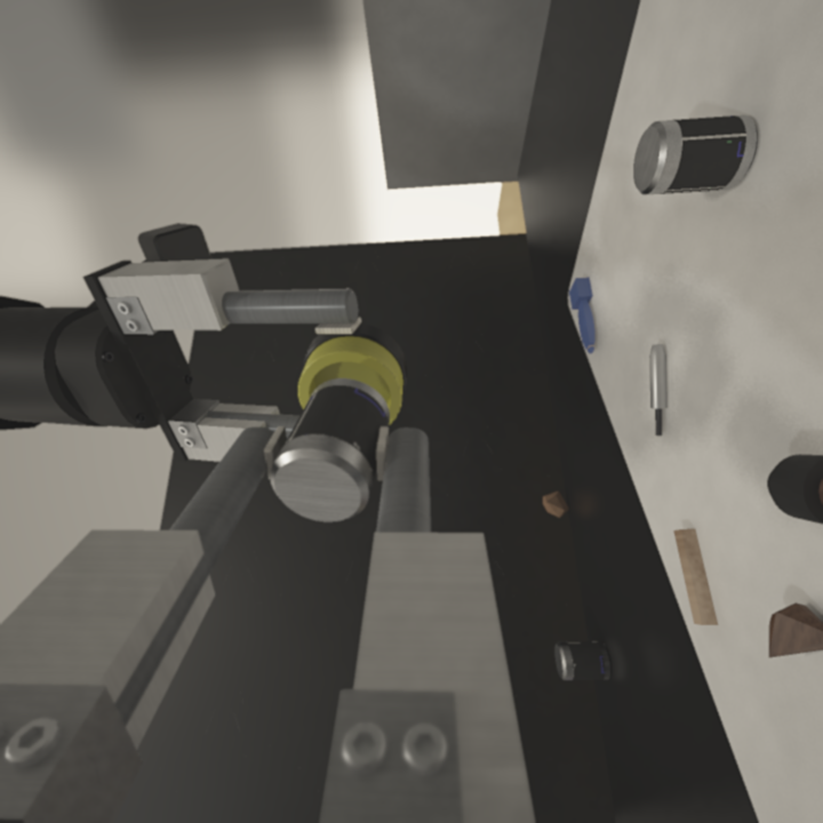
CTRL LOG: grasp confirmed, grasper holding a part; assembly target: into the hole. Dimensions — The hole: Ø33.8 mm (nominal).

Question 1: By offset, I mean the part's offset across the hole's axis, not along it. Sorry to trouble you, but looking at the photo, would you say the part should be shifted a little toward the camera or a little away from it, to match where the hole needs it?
away
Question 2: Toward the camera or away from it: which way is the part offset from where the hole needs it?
Toward
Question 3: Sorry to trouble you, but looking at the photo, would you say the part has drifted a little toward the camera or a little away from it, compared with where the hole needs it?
toward
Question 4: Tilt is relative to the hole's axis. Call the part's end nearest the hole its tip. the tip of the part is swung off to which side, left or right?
right
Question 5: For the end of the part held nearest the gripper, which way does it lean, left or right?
left
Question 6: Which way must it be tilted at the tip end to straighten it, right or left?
left
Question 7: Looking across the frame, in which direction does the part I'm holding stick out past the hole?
To the right.
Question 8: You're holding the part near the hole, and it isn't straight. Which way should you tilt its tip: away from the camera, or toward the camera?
away
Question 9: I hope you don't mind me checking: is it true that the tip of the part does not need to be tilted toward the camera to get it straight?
Yes
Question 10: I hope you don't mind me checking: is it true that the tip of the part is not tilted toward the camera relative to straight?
No
